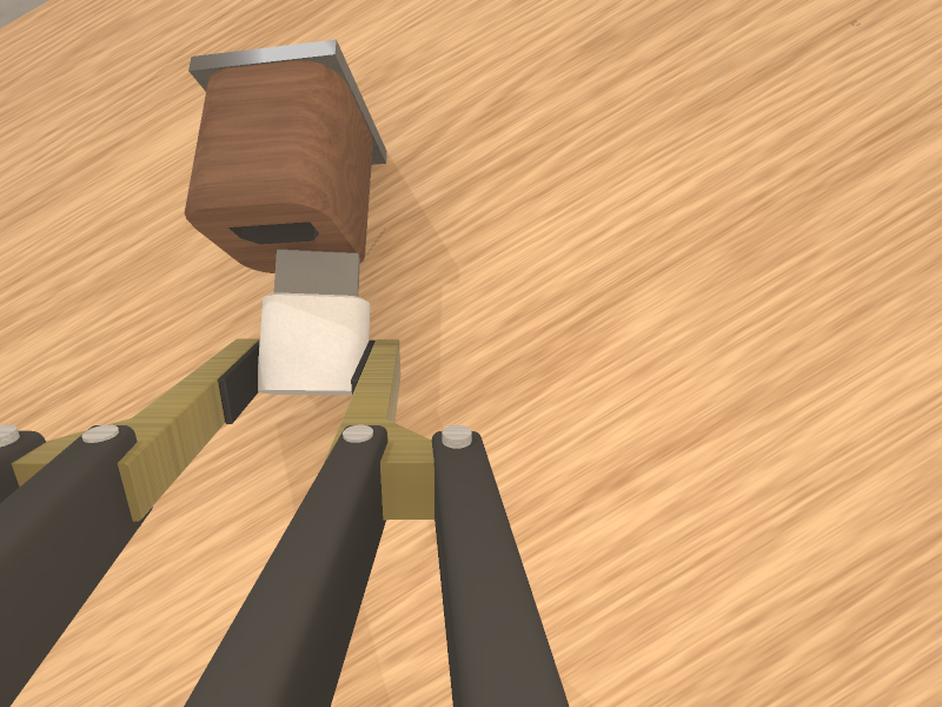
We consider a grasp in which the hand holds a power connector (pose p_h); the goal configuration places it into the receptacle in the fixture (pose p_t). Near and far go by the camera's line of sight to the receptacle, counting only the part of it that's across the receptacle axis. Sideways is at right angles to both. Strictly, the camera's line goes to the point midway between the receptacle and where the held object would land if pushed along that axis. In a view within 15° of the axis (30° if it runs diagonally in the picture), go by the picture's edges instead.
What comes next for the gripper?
Tilt the power connector's rear end 2° to the left and 5° toward the viewer, pivoting on its tip. Twist it 16° anticlockwise, as seen from its rear end. Shift the power connector 10.3 mm to the left and 5.0 mm toward the viewer. Then slide it straight in.
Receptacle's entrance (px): [277, 234]
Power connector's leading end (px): [320, 256]
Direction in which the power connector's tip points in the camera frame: [0.00, -0.98, 0.18]
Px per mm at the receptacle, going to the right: 4.6
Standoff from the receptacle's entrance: 1.7 mm
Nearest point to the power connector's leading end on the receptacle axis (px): [277, 240]
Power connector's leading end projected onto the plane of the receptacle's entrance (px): [321, 250]
